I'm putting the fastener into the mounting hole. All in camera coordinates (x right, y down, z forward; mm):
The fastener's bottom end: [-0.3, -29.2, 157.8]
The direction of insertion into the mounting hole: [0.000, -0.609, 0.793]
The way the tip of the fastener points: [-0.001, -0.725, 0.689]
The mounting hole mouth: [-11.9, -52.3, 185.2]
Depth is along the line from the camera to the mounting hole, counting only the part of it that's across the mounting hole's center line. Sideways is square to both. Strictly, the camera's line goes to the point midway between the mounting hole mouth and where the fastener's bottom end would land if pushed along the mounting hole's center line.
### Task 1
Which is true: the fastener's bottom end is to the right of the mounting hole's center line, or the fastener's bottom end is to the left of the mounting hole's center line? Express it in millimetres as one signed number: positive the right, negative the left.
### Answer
11.7
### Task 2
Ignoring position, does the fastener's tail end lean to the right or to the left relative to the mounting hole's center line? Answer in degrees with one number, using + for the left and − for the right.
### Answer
-1
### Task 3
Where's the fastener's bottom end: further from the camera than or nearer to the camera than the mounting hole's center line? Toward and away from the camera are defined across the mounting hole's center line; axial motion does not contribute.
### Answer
further
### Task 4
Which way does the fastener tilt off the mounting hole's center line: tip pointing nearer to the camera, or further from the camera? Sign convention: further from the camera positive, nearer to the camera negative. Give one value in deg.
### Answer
-9
